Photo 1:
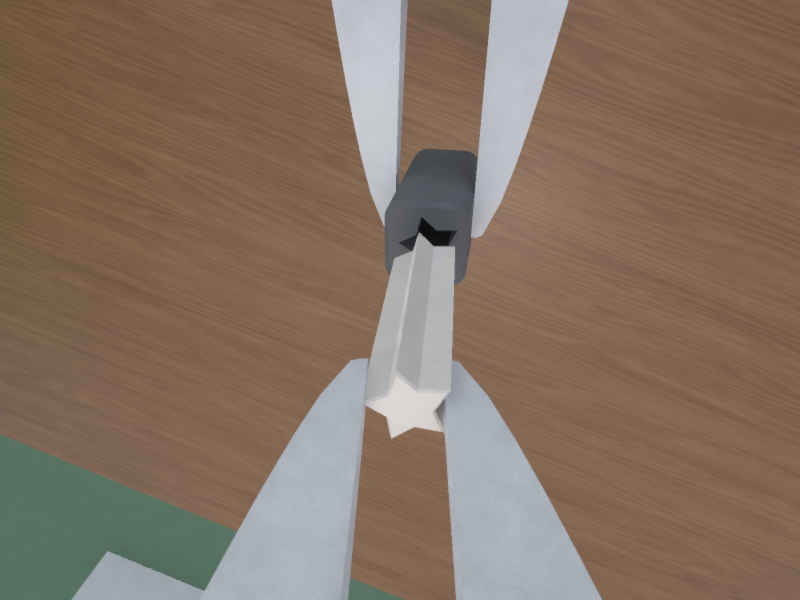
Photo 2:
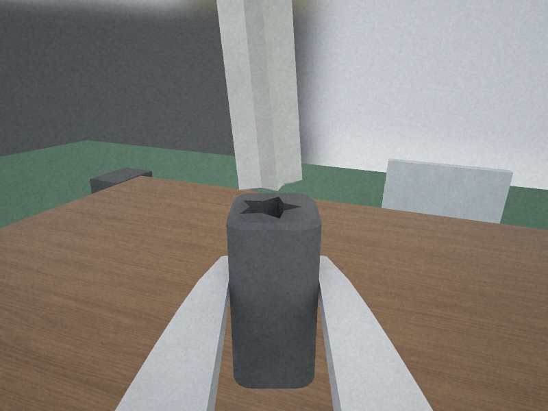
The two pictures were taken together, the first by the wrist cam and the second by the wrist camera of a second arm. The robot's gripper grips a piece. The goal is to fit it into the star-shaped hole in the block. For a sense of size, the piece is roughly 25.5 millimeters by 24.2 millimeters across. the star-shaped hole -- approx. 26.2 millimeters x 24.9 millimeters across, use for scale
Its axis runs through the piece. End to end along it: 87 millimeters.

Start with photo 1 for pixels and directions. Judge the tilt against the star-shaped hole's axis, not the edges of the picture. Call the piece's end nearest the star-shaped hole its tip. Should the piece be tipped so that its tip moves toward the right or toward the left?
Its tip should move toward the right.
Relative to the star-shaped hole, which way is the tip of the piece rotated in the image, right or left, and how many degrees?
Left, 4.5 degrees
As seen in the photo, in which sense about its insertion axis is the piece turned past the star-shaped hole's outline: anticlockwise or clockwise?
clockwise
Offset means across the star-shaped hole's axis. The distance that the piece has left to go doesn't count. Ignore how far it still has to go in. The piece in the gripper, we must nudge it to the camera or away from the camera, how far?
To the camera, 2.4 mm.
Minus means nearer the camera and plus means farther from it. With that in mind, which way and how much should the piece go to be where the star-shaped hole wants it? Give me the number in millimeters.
-2.4 mm
